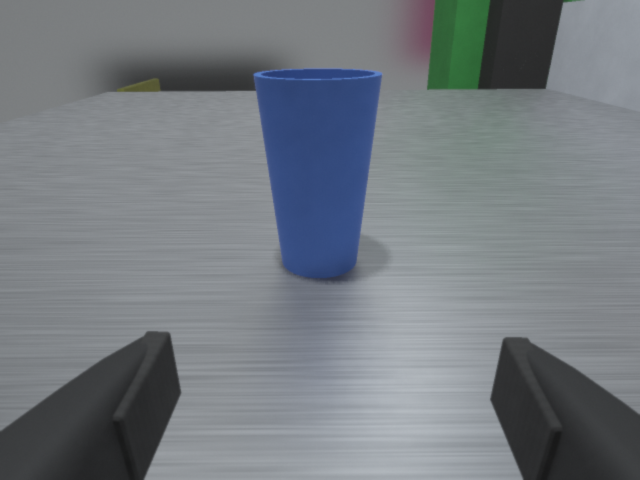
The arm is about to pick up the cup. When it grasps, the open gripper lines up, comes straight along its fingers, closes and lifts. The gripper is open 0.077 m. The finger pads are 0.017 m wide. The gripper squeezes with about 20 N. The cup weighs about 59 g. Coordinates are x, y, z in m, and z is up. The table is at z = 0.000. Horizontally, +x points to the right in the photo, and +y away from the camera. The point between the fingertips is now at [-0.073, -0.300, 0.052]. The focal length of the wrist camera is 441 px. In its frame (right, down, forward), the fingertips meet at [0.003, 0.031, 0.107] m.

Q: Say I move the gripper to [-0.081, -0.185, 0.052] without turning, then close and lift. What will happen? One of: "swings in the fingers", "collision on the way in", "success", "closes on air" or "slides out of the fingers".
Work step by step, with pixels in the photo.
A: Open fingertips: [232, 199] and [393, 200]
Their height above the table: 0.052 m
Way in: clear.
Between the pads: nothing. They close 0.010 m short of it.
Answer: closes on air

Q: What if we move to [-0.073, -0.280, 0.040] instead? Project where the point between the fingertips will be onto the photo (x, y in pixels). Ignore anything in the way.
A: [331, 350]

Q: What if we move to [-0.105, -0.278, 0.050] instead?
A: [224, 319]
